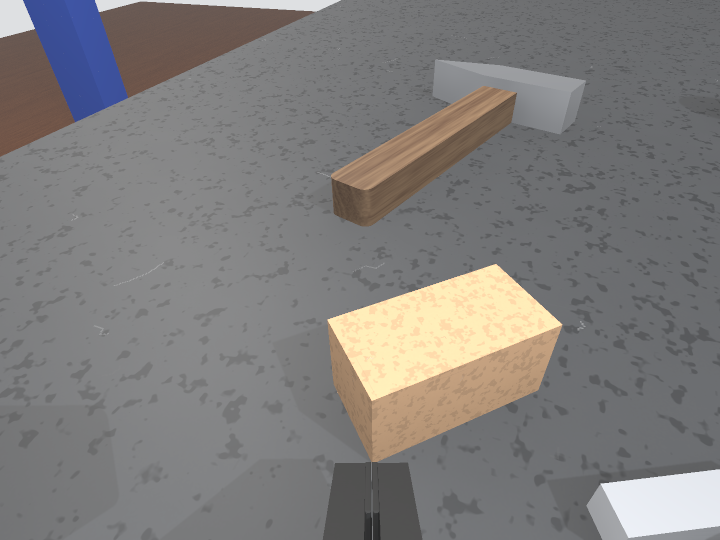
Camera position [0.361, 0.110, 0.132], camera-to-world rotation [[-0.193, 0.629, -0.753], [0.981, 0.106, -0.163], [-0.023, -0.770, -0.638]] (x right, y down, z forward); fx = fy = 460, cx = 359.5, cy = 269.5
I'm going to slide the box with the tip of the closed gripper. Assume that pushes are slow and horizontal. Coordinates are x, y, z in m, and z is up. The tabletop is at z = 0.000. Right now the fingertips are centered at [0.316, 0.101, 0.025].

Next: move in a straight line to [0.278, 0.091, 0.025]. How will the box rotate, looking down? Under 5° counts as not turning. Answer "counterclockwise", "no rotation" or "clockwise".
clockwise

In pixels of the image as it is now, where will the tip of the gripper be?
[359, 367]

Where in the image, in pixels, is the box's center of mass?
[438, 356]
